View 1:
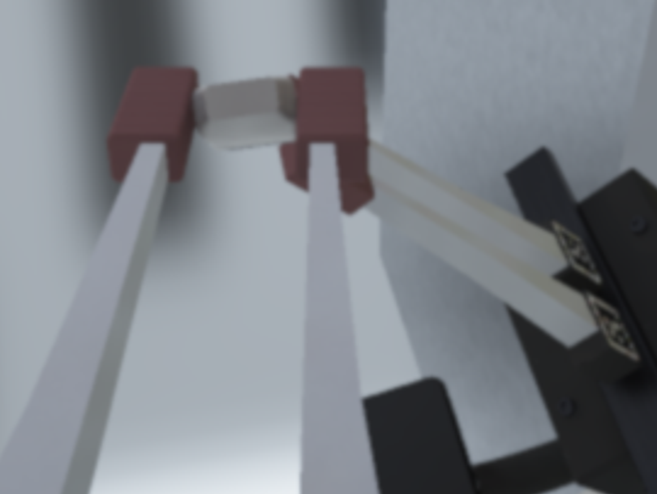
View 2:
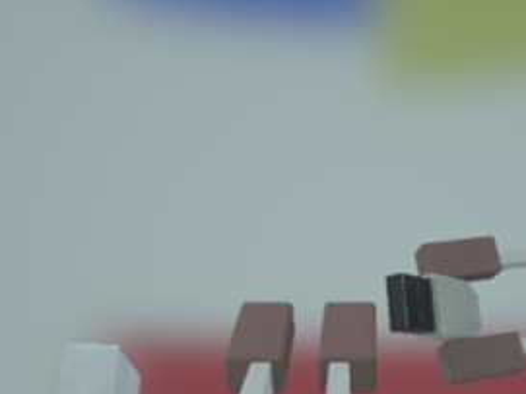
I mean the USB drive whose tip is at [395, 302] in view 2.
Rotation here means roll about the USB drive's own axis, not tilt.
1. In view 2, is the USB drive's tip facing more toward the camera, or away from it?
Toward

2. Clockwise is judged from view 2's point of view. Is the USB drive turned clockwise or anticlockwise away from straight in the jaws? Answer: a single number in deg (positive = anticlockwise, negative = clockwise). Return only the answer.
-8

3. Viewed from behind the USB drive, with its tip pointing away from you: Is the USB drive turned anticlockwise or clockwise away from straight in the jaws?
Anticlockwise

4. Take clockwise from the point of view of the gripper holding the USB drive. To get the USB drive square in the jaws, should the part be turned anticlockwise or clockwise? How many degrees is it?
Clockwise, 8°

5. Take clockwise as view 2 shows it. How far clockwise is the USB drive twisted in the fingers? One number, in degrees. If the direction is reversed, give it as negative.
8
